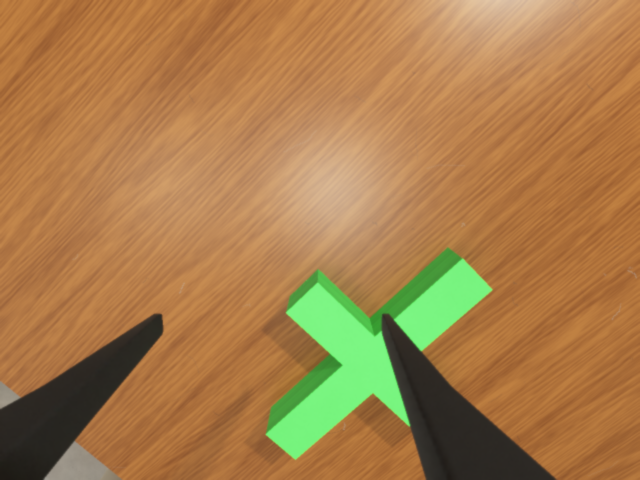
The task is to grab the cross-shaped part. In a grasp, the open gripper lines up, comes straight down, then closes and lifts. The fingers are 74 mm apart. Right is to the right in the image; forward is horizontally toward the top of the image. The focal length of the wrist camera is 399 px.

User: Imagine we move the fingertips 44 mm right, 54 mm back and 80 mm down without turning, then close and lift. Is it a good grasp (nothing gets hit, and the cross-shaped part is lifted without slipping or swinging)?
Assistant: Yes
